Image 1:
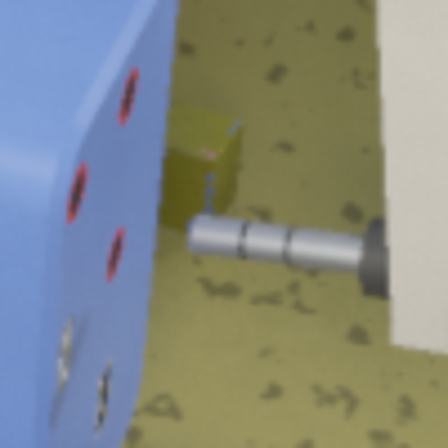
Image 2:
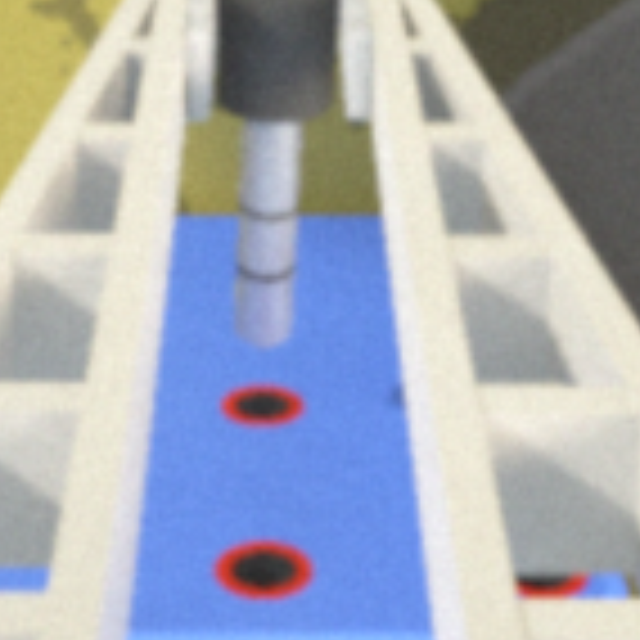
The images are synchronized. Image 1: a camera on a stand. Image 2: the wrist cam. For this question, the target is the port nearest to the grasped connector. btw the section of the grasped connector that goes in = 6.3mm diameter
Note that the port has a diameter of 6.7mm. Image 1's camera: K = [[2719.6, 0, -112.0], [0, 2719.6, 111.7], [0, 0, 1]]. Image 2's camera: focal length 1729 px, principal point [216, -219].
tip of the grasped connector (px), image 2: [262, 336]

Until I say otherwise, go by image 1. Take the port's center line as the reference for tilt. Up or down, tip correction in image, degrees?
Up 6°

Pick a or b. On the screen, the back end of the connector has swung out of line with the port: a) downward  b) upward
b
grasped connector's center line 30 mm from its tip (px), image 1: [370, 256]
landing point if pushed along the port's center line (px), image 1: [118, 214]
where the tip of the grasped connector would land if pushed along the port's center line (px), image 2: [263, 442]
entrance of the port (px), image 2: [262, 405]
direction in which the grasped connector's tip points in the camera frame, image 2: [-0.03, 0.95, 0.31]

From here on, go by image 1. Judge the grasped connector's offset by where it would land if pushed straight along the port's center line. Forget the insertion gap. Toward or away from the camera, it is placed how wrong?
Too much toward the camera

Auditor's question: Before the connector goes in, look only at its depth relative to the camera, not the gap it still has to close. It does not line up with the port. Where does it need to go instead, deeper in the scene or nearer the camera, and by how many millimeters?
Deeper in the scene, 5.5 mm

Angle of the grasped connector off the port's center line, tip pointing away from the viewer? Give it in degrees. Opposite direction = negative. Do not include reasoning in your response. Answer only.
9

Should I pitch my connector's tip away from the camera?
No.
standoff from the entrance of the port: 12.6 mm
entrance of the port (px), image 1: [115, 254]
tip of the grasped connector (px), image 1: [192, 233]
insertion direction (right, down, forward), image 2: [0.01, 0.99, 0.13]
